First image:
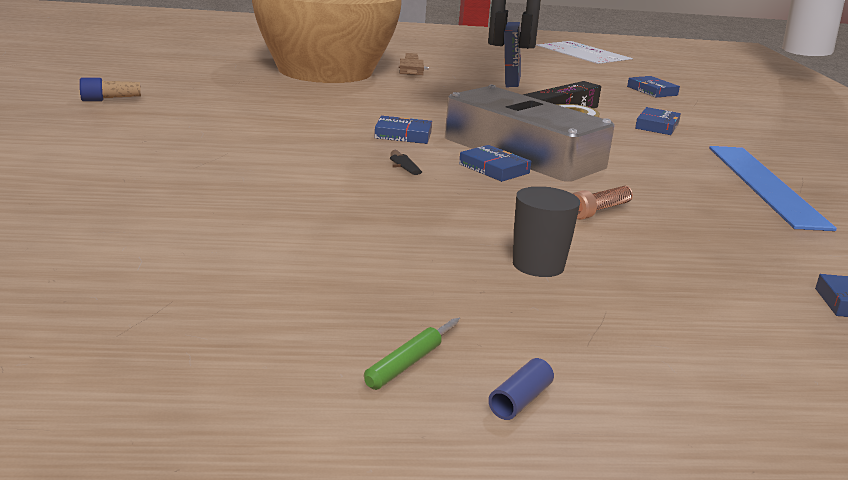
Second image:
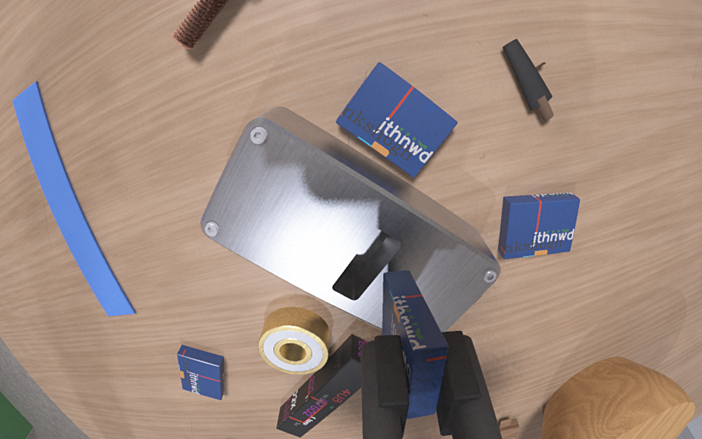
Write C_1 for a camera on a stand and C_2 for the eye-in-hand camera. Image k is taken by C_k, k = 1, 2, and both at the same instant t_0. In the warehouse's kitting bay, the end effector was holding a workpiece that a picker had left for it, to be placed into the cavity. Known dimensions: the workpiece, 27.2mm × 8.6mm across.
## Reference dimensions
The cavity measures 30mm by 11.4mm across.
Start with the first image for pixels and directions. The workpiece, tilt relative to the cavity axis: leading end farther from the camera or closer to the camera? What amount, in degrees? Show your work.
If it were straight, the workpiece would be seen about 76° from end-on
It's seen about 74° from end-on
Its tail end leans 76 - 74 = 2° closer to the camera, so its leading end points farther from the camera
=> Farther, 2°
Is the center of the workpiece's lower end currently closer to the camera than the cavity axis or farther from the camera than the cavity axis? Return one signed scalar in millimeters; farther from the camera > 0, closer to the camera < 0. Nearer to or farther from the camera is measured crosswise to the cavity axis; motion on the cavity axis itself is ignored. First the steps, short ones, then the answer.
The first image: leading end at (513, 81), cavity at (524, 105)
The second image: leading end at (395, 306), cavity at (365, 267)
Let g be the gap along the axis, d the offset away from the first image's camera, and s the offset to the right in the first image
s ≈ -9.3 mm
In the first image it looks 14.9 mm out along the axis: 0.97 g + 0.26 d = 14.9
In the second image it looks 13.3 mm out along the axis: 0.54 g + 0.84 d + 0.01 s = 13.3
Solving: g = 13.4 mm, d = 7.3 mm
=> 7.3
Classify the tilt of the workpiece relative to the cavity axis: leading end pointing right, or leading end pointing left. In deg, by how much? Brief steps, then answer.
Leading end at (513, 81)
30 mm back along its center line: (512, 36)
If it were straight, that would be at (518, 35)
The difference has a component of 6.3 px left
At about 1.55 px/mm, that's 6.3 / 1.55 = 4.1 mm
Its tail end leans asin(4.1 / 30) = 8° that way, so its leading end points right
=> Right, 8°
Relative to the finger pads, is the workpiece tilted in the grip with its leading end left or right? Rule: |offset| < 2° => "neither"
Right
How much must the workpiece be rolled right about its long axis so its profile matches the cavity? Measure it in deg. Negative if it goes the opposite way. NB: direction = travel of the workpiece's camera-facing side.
-34
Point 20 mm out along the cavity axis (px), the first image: (528, 75)
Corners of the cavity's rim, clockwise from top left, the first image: (503, 106), (531, 100), (544, 104), (517, 111)
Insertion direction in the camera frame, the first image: [-0.07, 0.91, 0.42]
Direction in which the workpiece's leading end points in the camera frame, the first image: [0.07, 0.89, 0.45]
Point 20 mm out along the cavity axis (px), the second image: (366, 302)
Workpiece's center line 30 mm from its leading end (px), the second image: (419, 369)
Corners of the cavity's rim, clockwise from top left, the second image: (376, 227), (403, 243), (355, 302), (329, 288)
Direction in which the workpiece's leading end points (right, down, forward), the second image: [-0.12, -0.37, 0.92]
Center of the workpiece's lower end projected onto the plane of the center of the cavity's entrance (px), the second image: (391, 282)
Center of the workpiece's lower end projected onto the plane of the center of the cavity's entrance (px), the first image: (510, 101)
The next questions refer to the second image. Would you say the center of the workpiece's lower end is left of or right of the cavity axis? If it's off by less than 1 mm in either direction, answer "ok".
Right
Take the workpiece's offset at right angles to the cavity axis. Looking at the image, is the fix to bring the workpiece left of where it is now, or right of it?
The fix is to bring it left.
